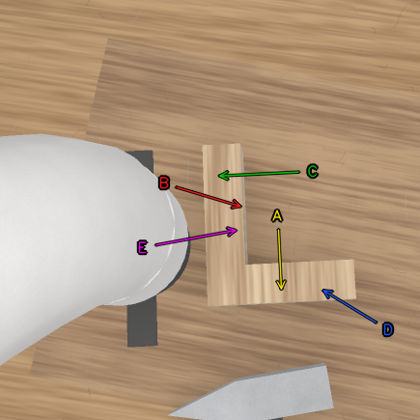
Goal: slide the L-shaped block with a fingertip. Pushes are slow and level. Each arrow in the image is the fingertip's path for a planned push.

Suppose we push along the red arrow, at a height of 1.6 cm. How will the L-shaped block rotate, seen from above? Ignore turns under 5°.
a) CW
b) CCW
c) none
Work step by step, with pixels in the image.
The push goes from [176, 187] to [240, 206].
In the image, it goes mostly right.
The center of mass is at [255, 248].
The push's line passes above the center of mass.
Pushing right, above the center of mass, turns it clockwise.
Answer: a
